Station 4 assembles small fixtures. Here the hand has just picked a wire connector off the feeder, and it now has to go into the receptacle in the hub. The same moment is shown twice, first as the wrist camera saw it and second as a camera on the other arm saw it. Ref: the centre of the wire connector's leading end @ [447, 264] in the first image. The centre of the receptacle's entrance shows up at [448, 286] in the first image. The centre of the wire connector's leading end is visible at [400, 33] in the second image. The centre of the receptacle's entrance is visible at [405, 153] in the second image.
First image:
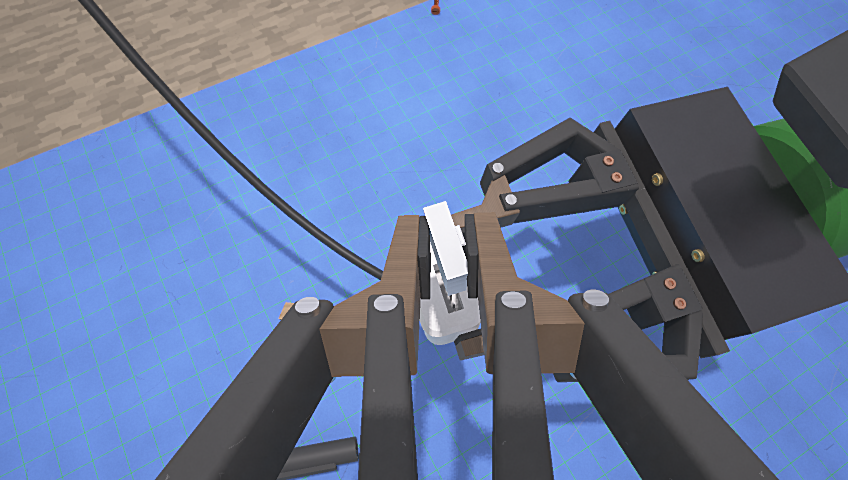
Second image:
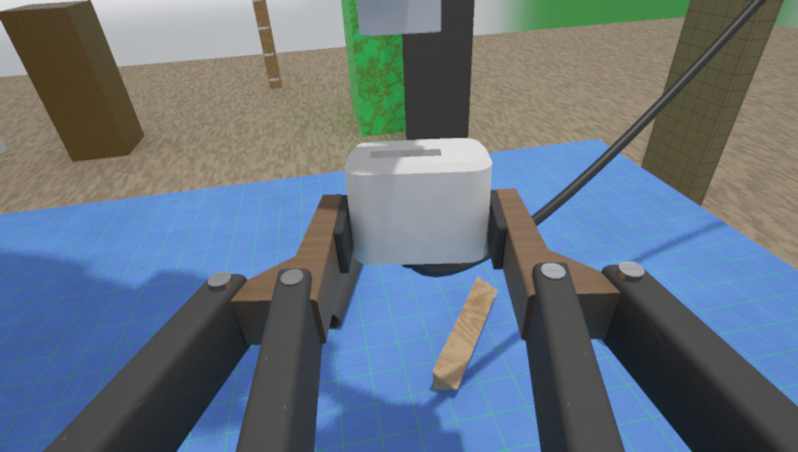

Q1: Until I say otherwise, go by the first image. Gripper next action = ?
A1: It's lined up and straight, so guide it straight in.

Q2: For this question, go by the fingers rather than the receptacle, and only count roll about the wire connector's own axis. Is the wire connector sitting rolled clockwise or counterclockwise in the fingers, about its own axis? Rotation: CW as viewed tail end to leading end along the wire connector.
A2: Counterclockwise
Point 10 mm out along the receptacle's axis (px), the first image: [447, 279]
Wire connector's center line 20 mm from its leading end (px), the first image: [446, 242]
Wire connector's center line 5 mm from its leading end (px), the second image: [399, 8]
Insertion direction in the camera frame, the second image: [0.05, 0.88, 0.47]
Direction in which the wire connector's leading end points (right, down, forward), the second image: [0.05, 0.88, 0.47]
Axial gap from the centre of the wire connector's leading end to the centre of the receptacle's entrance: 28.4 mm
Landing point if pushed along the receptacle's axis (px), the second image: [405, 153]
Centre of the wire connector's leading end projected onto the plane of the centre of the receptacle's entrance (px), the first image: [448, 286]

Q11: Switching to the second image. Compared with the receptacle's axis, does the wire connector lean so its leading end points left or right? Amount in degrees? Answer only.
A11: 0°

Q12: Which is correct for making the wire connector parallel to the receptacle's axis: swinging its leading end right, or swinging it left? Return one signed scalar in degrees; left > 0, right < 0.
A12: 0

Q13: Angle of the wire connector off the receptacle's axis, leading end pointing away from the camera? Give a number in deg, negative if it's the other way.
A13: 0

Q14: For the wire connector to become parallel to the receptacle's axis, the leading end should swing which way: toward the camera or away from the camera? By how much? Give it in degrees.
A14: 0°
